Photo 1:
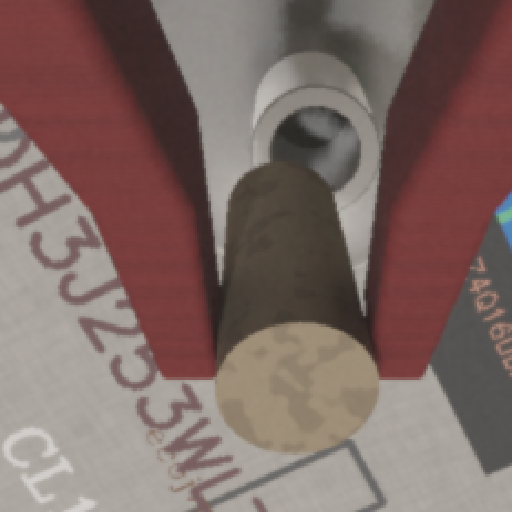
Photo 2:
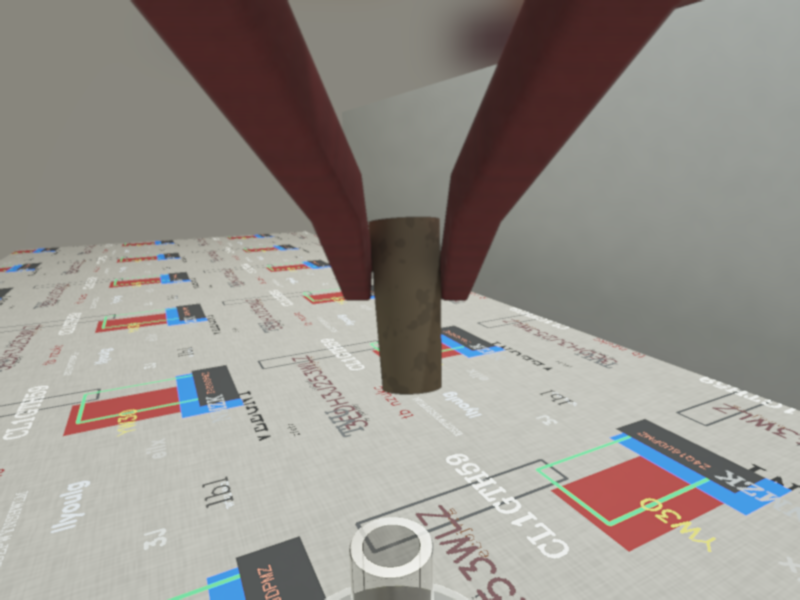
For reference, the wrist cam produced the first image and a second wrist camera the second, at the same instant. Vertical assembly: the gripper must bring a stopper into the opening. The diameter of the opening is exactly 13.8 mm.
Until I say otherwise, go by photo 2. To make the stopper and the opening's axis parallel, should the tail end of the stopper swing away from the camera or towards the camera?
towards
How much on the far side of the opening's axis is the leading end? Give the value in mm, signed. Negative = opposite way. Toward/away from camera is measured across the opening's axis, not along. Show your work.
Photo 2: leading end at (412, 387), opening at (391, 544)
Photo 1: leading end at (281, 211), opening at (315, 152)
Let g be the gap along the axis, d the offset away from photo 2's camera, and s the offset to the right in photo 2
s ≈ 5.0 mm
In photo 2 it looks 29.1 mm out along the axis: 0.75 g + 0.66 d - 0.02 s = 29.1
In photo 1 it looks 6.0 mm out along the axis: 0.22 g + 0.97 d - 0.11 s = 6.0
Solving: g = 41.2 mm, d = -2.6 mm
So: -2.6
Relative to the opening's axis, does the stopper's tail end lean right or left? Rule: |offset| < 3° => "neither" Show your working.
Leading end at (412, 387)
30 mm back along its center line: (404, 240)
If it were straight, that would be at (411, 241)
The difference has a component of 5.7 px left
At about 5.11 px/mm, that's 5.7 / 5.11 = 1.1 mm
Its tail end leans asin(1.1 / 30) = 2° that way, so its leading end points right
So: neither
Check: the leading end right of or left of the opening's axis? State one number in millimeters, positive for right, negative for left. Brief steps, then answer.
Leading end at (412, 387), opening at (391, 544)
Gap along the axis ≈ 41.3 mm
Pushed straight in, it lands at (413, 553)
Its miss has a component of 21.5 px right
Scale that way ≈ 4.32 px/mm
Offset = 21.5 / 4.32 = 5.0 mm
So: 5.0
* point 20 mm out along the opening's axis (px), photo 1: (319, 186)
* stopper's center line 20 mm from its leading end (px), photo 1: (289, 305)
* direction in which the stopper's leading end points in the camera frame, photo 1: [-0.05, -0.60, 0.80]
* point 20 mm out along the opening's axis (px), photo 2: (389, 470)
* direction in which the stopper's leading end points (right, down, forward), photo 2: [0.05, 1.00, 0.08]
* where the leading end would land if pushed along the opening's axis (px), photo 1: (281, 134)
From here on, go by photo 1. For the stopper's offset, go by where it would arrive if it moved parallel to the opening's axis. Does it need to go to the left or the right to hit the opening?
right
